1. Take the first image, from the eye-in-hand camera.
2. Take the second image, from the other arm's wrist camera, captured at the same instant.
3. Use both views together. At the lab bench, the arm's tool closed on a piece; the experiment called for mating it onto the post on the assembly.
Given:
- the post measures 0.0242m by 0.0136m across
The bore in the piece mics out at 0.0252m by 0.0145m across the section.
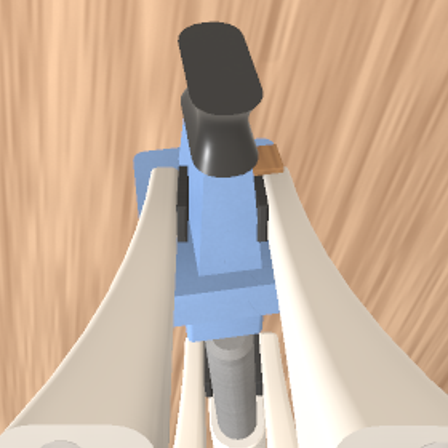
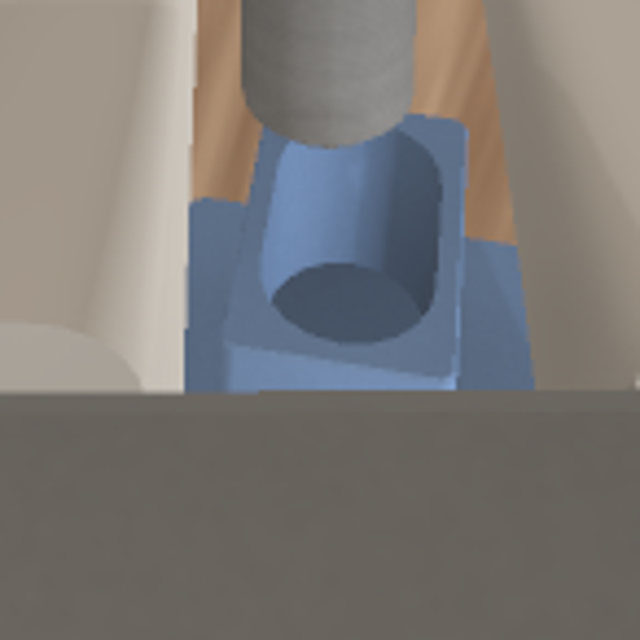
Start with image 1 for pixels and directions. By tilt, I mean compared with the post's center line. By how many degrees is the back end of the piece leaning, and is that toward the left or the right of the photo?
4°, toward the right.

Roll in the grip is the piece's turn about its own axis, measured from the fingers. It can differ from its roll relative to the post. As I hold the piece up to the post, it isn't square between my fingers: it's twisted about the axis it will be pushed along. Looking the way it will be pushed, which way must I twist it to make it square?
Clockwise

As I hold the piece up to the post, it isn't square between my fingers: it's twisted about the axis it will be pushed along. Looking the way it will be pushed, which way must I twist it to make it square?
Clockwise

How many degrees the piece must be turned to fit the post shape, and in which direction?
8° clockwise

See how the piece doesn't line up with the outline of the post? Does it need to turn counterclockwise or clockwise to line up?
clockwise

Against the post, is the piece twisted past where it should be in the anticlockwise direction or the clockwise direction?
anticlockwise

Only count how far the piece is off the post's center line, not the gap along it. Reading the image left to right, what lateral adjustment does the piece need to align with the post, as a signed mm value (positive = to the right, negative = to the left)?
+2.4 mm

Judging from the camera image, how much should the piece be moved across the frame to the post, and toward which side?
2.4 mm toward the right
